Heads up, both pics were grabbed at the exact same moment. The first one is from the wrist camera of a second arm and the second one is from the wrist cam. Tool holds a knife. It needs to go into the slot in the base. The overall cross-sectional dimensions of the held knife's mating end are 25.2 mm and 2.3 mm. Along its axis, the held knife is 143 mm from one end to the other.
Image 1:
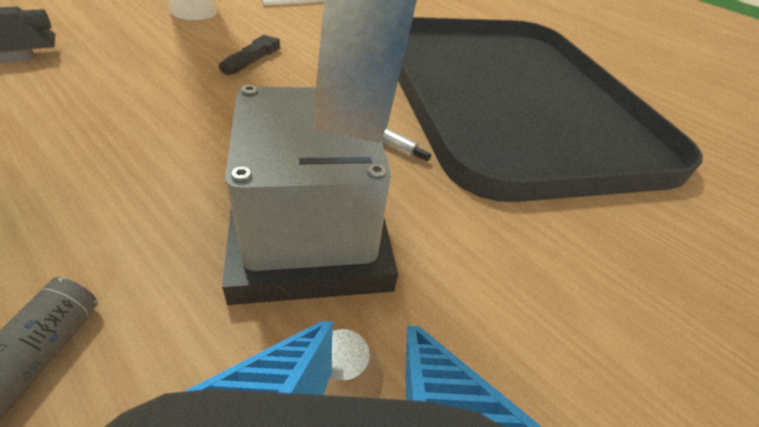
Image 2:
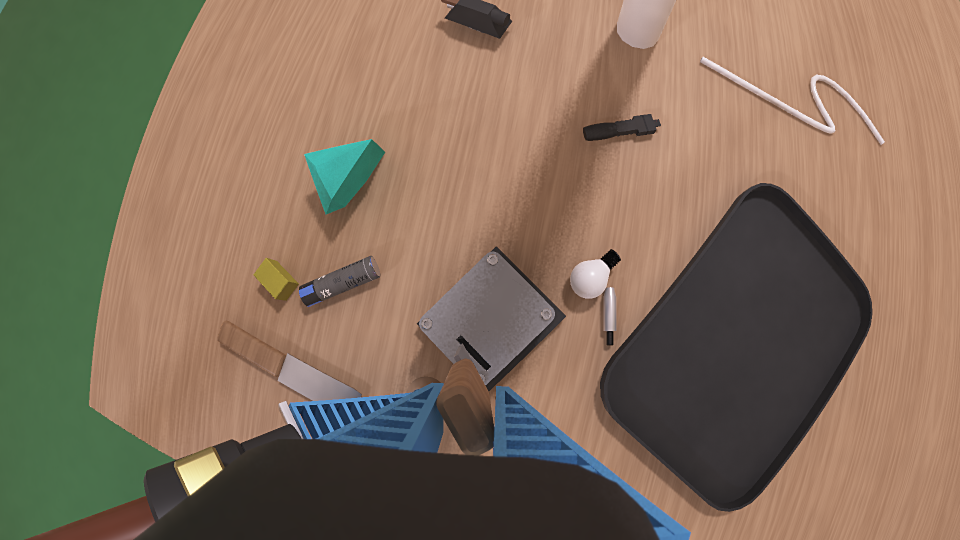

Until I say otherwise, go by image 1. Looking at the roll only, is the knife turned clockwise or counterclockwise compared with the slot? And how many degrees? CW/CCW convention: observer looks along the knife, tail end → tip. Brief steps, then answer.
Across its tip, its midline runs from (316, 128) to (379, 142)
Matched to the slot, that would run from (315, 133) to (379, 137)
So it's rolled about 16° clockwise
Answer: Clockwise, 16 degrees
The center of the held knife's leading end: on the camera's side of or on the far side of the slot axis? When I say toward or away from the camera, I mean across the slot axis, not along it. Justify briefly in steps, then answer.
Tip at (348, 135), slot at (335, 160)
Gap along the axis ≈ 13.3 mm
Pushed straight in, it lands at (346, 165)
Its miss has a component of 4.5 px towards the camera
Scale that way ≈ 1.67 px/mm
Offset = 4.5 / 1.67 = 2.7 mm
Answer: Camera's side
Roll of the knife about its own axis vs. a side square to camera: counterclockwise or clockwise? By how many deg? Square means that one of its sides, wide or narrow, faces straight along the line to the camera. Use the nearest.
Clockwise, 4 degrees
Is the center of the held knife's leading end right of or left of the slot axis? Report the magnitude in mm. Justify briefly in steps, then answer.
Tip at (348, 135), slot at (335, 160)
Gap along the axis ≈ 13.3 mm
Pushed straight in, it lands at (346, 165)
Its miss has a component of 10.6 px right
Scale that way ≈ 2.7 px/mm
Offset = 10.6 / 2.7 = 3.9 mm
Answer: Right, 3.9 mm
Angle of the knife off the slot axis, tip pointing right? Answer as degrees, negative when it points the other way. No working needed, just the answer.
-5
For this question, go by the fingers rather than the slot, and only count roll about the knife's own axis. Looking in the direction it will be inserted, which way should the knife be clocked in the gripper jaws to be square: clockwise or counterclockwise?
Clockwise
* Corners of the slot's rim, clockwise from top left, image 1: (299, 157), (370, 156), (372, 162), (299, 164)
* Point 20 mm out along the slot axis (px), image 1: (337, 113)
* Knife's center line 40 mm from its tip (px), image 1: (367, 15)
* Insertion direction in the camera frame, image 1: [-0.11, 0.70, 0.70]
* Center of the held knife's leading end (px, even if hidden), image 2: (471, 362)
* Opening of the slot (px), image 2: (473, 353)
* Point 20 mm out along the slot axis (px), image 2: (470, 354)
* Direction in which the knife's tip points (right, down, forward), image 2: [-0.01, 0.09, 1.00]
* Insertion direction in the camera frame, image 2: [0.08, 0.13, 0.99]
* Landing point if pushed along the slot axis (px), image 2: (473, 360)
